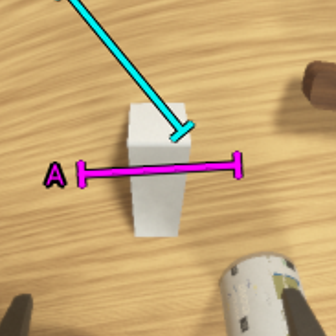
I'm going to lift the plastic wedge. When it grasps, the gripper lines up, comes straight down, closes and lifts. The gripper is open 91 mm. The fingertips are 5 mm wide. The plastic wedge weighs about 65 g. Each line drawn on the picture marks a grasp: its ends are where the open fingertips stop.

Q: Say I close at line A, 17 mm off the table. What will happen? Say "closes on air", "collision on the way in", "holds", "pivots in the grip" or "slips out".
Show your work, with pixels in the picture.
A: Open fingertips: (81, 174) and (237, 165)
Way in: clear.
The fingers overlap it by 16 mm from their tips.
Width at the pads: 29 mm
Once gripped, the pads press on it head-on.
Weight: about 65 g
Center of mass: (157, 169), 2 mm horizontally from the middle of where it's gripped
The pads can hold that.
Answer: holds
